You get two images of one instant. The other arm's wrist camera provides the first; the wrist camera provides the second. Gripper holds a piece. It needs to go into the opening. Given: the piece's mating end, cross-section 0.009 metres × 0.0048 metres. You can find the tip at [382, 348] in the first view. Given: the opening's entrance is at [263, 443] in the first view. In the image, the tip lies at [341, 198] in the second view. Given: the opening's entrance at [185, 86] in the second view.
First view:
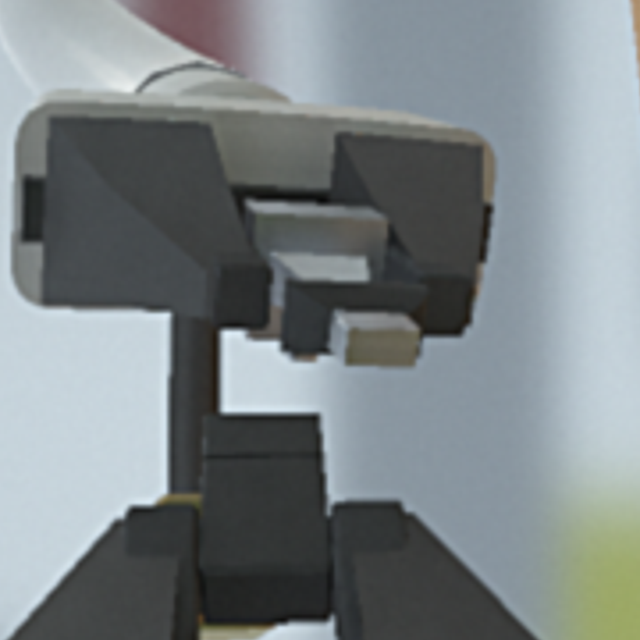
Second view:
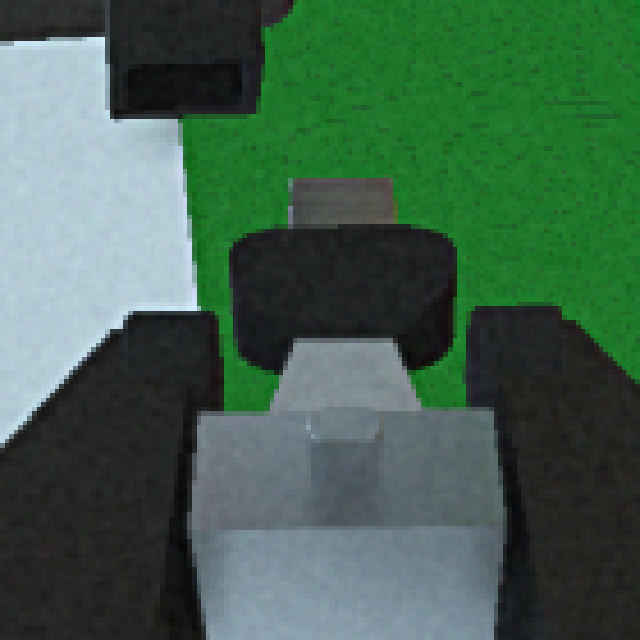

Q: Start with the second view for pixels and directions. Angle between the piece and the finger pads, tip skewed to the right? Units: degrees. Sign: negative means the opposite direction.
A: 0
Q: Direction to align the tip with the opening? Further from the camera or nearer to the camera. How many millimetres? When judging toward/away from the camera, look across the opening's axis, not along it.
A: nearer, 10.5 mm
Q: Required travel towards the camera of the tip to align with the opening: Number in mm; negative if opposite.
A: 10.5
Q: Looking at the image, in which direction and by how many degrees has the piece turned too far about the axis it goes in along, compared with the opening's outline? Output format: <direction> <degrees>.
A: counterclockwise 7
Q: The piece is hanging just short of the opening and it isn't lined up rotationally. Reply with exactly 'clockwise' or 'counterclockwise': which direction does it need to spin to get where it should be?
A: clockwise
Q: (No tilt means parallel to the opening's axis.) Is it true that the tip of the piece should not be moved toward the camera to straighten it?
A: No
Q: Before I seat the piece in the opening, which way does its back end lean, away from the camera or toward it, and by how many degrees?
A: Toward the camera, by 19 degrees.
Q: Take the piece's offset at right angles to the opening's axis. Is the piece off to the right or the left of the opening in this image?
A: The right
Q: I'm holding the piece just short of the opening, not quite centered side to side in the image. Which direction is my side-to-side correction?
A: Leftward.
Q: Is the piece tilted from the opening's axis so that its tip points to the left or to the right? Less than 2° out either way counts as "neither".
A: right
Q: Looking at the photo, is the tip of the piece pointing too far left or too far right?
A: It's pointing too far right.
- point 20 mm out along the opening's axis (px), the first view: [261, 343]
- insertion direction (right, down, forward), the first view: [0.05, 0.63, -0.78]
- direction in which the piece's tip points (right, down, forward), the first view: [0.22, 0.35, -0.91]
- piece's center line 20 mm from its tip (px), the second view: [344, 358]
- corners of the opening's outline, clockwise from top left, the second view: [125, 65], [248, 61], [242, 106], [124, 110]
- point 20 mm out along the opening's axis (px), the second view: [205, 291]
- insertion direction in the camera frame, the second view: [-0.16, -0.84, 0.52]
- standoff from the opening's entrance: 6.5 mm
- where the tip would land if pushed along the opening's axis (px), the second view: [331, 138]
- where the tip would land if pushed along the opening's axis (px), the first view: [387, 381]
